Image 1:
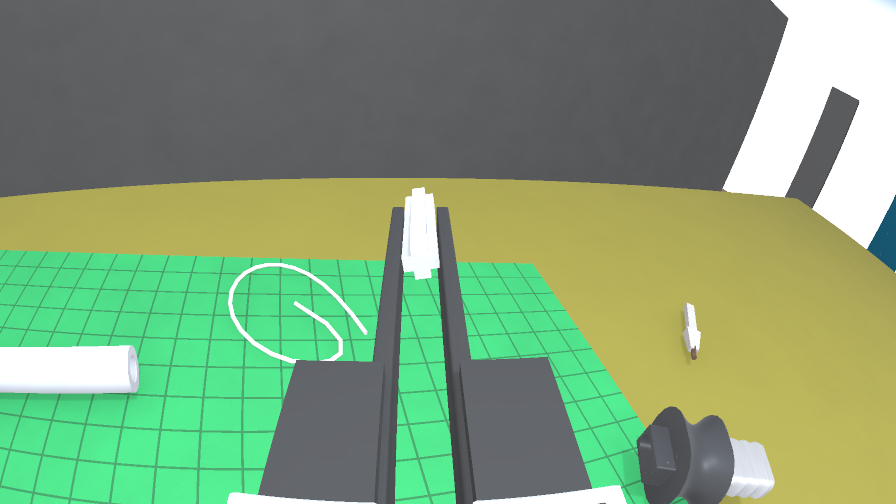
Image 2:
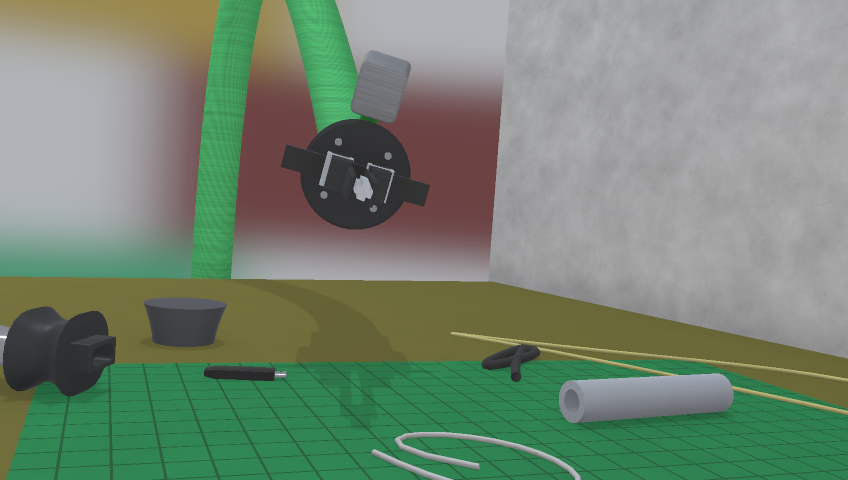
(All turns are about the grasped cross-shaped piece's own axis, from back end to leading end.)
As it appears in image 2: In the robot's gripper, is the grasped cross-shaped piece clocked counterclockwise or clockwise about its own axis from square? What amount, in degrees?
8 deg clockwise
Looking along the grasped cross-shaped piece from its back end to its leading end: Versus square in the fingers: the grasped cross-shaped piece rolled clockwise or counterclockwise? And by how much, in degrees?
8 deg counterclockwise
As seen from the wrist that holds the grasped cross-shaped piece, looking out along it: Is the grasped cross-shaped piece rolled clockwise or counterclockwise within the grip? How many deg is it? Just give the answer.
8 deg counterclockwise
